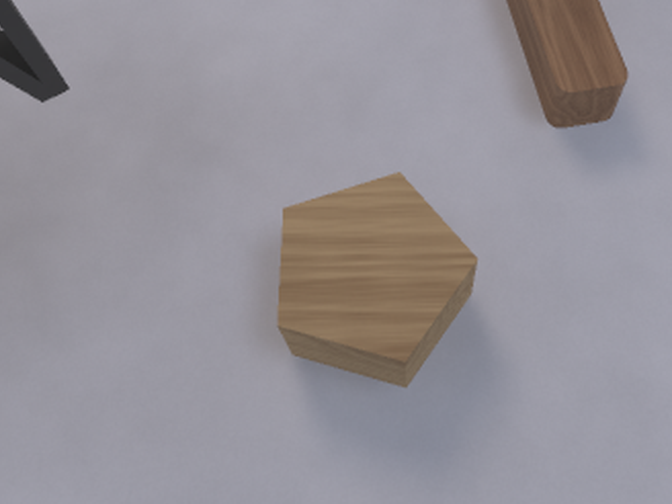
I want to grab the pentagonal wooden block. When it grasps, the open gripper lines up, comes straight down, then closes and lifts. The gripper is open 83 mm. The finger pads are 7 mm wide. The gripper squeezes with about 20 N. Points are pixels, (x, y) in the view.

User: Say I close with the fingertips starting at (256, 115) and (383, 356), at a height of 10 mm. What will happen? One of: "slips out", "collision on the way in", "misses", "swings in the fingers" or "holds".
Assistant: collision on the way in
